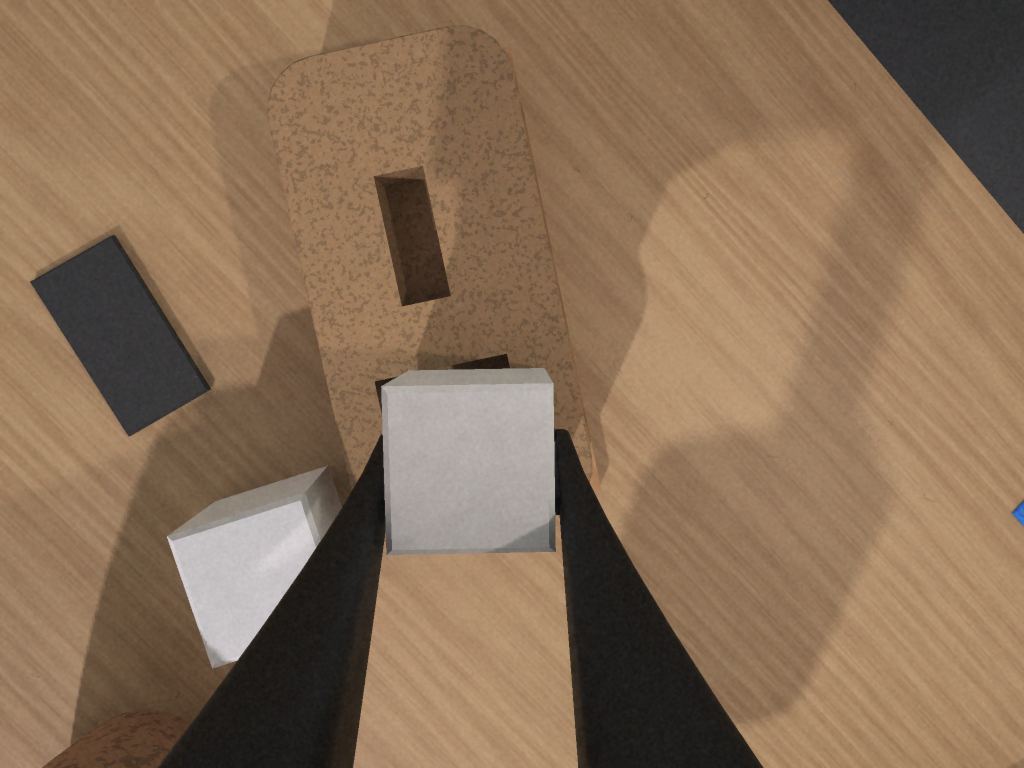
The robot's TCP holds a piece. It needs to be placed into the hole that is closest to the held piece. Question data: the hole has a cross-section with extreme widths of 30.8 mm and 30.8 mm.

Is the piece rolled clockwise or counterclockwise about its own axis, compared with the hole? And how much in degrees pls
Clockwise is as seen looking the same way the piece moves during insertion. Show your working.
Across its leading end, its midline runs from (416, 436) to (539, 434)
Matched to the hole, that would run from (417, 448) to (538, 423)
So it's rolled about 11° clockwise
Final answer: Clockwise, 11°
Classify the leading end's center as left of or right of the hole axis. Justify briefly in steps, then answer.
Leading end at (478, 435), hole at (454, 433)
Gap along the axis ≈ 2.4 mm
Pushed straight in, it lands at (478, 434)
Its miss has a component of 23.8 px right
Scale that way ≈ 4.38 px/mm
Offset = 23.8 / 4.38 = 5.4 mm
Final answer: Right
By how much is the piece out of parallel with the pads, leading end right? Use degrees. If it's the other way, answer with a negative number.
0
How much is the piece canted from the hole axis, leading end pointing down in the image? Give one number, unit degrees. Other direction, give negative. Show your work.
Leading end at (478, 435)
30 mm back along its center line: (472, 458)
If it were straight, that would be at (470, 455)
The difference has a component of 2.5 px down in the image
At about 5.19 px/mm, that's 2.5 / 5.19 = 0.5 mm
Its back end leans asin(0.5 / 30) = 1° that way, so its leading end points up in the image
Final answer: -1
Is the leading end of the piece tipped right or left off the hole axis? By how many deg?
Left, 1°
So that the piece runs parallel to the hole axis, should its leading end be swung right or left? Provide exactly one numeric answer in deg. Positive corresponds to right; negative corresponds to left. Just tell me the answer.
1
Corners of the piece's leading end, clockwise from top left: (414, 375), (538, 373), (540, 495), (418, 497)
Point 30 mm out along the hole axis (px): (443, 452)
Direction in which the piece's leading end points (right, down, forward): [-0.01, -0.09, 1.00]
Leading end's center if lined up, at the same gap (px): (454, 434)
